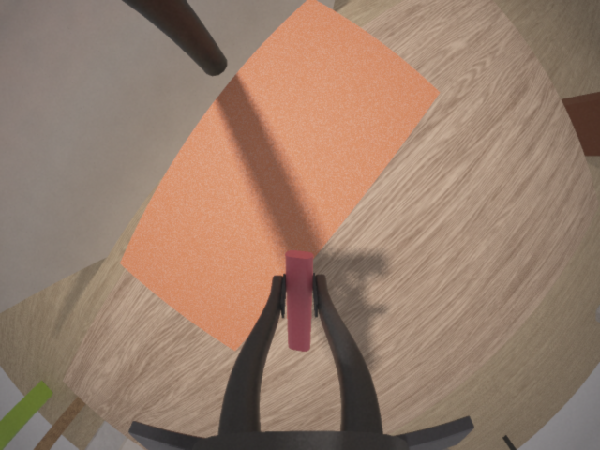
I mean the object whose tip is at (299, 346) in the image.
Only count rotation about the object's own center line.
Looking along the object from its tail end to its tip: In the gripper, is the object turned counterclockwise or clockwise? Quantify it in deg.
Clockwise, 14°

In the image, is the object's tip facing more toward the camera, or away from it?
Away

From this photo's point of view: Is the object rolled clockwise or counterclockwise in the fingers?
Clockwise
